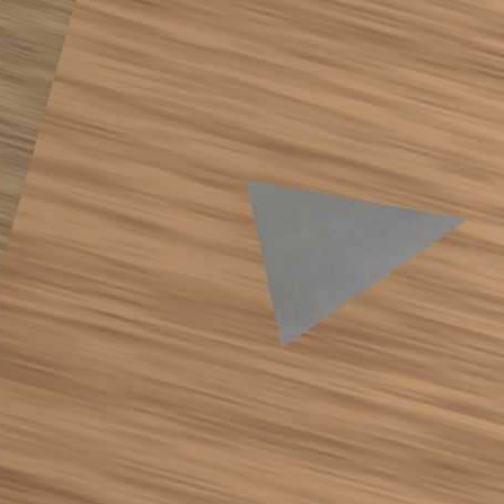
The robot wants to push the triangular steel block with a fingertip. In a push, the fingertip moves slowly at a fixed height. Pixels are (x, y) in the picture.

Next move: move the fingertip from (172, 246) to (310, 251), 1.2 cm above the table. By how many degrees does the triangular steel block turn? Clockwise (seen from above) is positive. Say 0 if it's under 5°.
0
